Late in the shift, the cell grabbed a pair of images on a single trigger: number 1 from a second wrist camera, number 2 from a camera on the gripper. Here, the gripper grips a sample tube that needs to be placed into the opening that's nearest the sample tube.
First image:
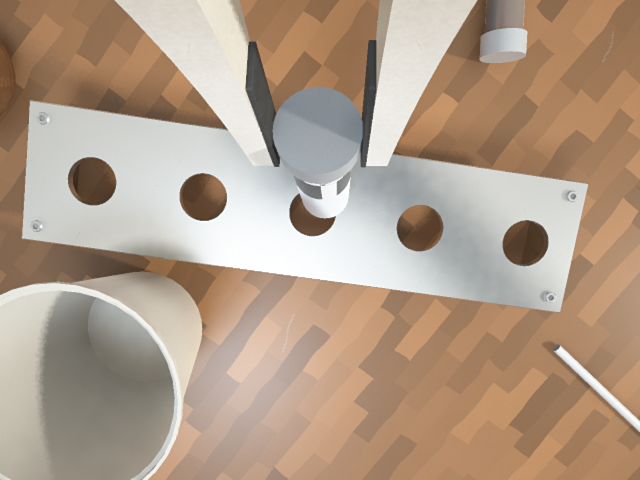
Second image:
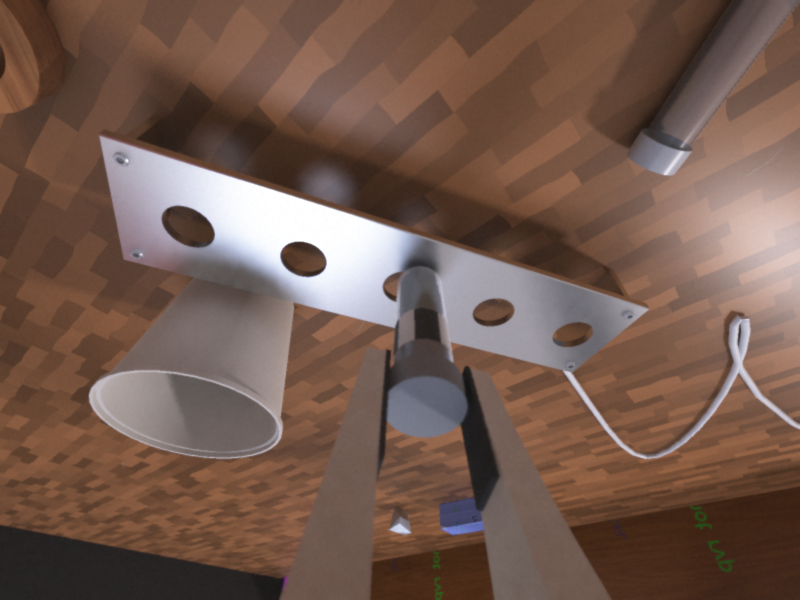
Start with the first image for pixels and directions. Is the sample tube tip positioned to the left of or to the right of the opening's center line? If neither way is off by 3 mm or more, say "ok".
Right
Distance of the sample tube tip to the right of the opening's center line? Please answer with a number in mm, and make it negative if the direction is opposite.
4.3
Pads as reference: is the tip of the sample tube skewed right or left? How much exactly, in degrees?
1° left
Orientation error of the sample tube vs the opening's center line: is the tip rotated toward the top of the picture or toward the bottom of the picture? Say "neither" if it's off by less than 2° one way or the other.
Down
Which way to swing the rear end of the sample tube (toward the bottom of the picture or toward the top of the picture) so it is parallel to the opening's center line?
Down
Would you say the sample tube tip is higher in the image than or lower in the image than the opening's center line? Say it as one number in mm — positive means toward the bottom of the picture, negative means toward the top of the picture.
-6.0
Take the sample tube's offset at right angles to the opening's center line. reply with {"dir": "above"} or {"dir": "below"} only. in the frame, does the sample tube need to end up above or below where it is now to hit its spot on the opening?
{"dir": "below"}
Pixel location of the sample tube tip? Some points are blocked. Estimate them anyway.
(325, 195)
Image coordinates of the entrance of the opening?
(312, 212)
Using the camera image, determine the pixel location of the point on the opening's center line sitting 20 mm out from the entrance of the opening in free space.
(313, 216)
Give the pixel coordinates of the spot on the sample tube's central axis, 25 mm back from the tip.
(322, 176)
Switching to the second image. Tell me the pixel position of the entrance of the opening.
(404, 288)
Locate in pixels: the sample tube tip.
(419, 284)
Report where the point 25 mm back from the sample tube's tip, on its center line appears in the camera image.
(421, 322)
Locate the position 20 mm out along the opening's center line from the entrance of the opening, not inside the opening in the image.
(403, 327)
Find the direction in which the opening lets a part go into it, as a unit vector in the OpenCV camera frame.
[0.02, -0.70, 0.71]
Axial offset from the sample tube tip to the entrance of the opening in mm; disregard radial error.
3.5 mm
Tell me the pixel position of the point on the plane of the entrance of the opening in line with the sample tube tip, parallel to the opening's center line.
(419, 278)
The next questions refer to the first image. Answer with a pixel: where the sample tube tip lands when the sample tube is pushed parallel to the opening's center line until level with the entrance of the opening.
(324, 195)
